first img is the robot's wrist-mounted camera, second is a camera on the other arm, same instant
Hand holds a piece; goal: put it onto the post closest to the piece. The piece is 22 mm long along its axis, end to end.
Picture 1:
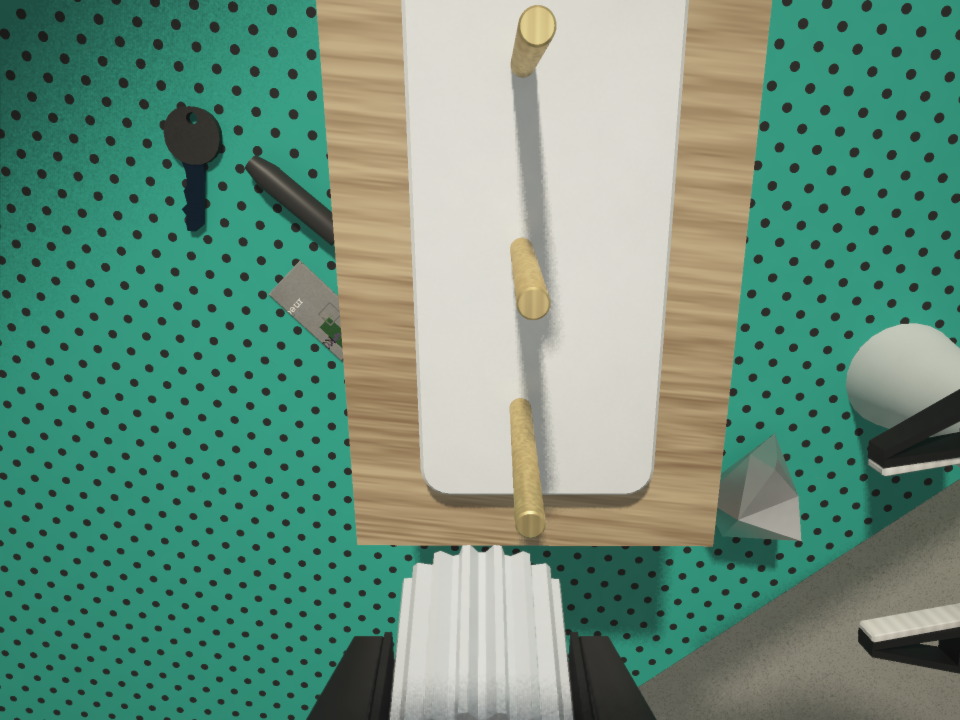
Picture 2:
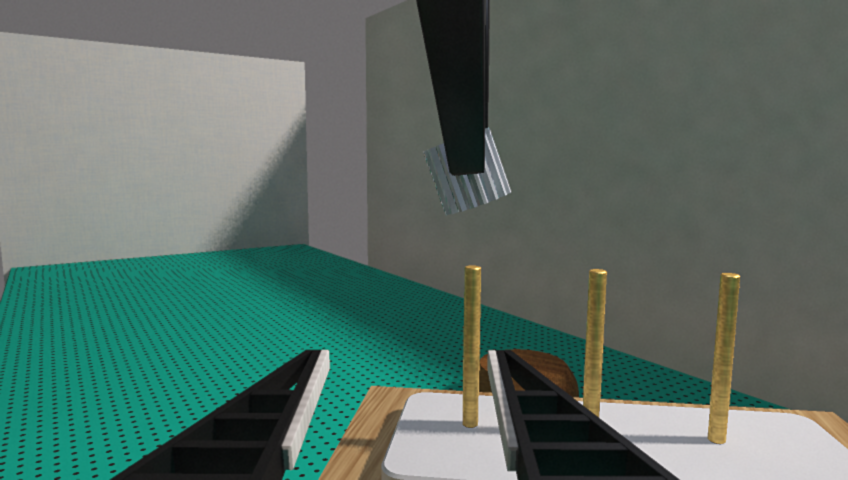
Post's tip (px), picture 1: (530, 525)
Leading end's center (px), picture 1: (481, 593)
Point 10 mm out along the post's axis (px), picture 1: (533, 560)
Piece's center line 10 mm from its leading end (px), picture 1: (481, 661)
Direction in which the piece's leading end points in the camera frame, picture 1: [0.00, -0.62, 0.79]
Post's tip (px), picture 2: (472, 266)
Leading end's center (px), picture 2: (478, 203)
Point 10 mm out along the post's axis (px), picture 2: (473, 235)
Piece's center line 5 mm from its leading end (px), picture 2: (473, 188)
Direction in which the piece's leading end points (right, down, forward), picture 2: [0.34, 0.93, 0.11]
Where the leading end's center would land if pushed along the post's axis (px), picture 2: (477, 262)
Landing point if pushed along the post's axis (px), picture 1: (483, 520)
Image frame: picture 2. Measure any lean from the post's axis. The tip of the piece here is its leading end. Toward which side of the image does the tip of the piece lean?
Right
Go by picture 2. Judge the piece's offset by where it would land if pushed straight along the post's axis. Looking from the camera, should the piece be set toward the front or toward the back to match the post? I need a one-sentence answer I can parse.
It should be set toward the front.
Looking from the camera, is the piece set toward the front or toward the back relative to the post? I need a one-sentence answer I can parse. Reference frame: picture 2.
It is set toward the back.
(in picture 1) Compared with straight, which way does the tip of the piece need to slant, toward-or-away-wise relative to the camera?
Away from the camera
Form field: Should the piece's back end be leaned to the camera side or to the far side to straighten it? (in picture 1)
The back end should be leaned 20.2° to the camera side.
